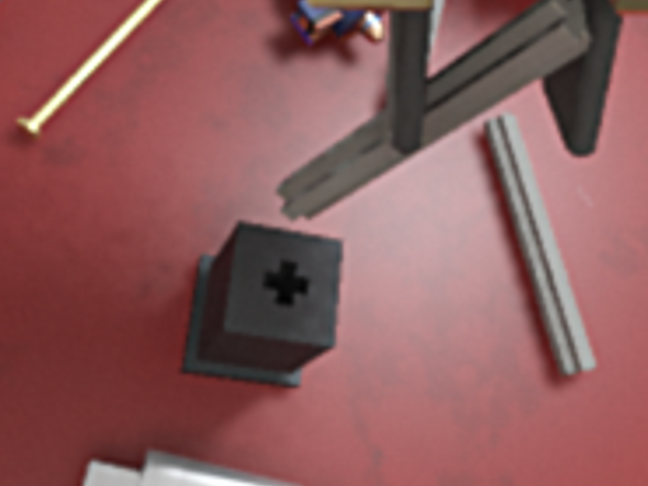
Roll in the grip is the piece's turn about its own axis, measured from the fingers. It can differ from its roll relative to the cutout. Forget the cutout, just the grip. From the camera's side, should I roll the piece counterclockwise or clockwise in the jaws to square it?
counterclockwise
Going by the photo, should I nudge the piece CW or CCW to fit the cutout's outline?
Nudge it 24.2° CCW.
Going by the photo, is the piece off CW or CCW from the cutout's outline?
It's off 24.2° CW.
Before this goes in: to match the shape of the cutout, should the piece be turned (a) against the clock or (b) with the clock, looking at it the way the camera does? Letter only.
a
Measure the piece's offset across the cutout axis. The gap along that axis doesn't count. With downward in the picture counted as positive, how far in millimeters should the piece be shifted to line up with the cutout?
+12.0 mm
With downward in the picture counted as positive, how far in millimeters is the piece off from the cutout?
-12.0 mm
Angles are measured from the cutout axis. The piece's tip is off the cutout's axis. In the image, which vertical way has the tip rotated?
Down
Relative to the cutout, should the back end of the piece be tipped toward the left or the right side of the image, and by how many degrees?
Toward the left side, 17.6 degrees
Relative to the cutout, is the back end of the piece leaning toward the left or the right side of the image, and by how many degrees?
Toward the right side, 17.6 degrees
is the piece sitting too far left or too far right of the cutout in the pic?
too far left
